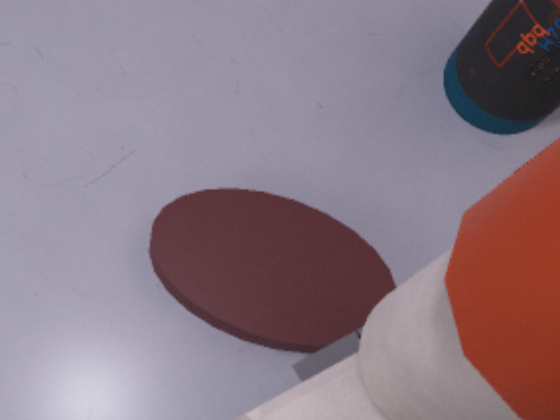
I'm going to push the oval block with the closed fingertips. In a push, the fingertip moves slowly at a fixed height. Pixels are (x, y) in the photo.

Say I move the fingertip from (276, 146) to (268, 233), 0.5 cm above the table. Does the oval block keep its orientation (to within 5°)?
Yes
